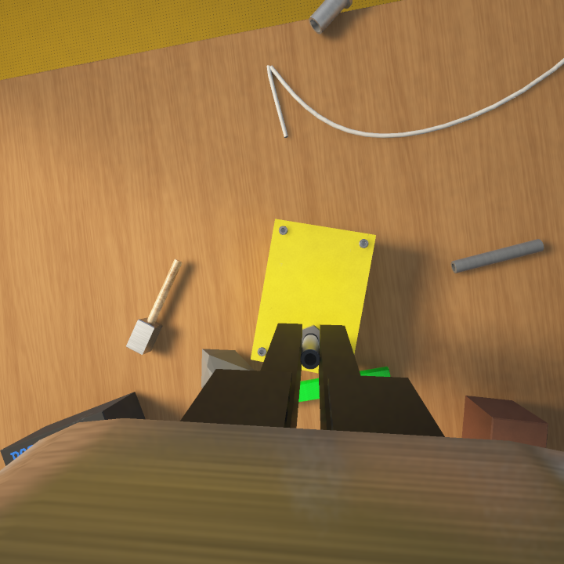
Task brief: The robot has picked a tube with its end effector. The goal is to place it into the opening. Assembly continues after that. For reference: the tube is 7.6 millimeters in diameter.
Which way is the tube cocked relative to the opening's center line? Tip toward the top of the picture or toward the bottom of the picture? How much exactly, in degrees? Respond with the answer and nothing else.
2° down

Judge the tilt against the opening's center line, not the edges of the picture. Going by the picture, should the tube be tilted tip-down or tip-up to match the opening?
tip-up

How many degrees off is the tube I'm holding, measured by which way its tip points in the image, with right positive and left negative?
-2°

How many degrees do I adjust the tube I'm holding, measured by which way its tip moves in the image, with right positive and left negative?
2°

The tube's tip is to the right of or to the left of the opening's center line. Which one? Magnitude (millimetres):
0.0 mm

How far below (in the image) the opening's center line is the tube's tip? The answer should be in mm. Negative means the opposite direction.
0.0

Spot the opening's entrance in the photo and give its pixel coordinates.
[310, 340]

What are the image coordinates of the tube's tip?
[310, 342]

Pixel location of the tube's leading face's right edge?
[318, 342]

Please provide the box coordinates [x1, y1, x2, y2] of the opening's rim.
[303, 333, 318, 347]

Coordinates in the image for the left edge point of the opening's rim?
[303, 340]

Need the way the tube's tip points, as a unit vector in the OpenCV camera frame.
[0.08, 0.03, 1.00]

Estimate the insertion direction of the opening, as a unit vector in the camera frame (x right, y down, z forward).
[0.11, -0.01, 0.99]

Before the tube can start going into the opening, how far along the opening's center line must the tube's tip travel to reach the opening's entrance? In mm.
Hard to tell from nearly end-on: about 0 to 18 mm. A side view would settle it.

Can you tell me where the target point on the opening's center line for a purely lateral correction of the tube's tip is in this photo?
[310, 342]

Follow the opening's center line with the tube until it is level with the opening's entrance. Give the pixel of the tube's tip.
[311, 340]

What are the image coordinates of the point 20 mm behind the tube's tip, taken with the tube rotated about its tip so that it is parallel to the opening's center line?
[309, 349]
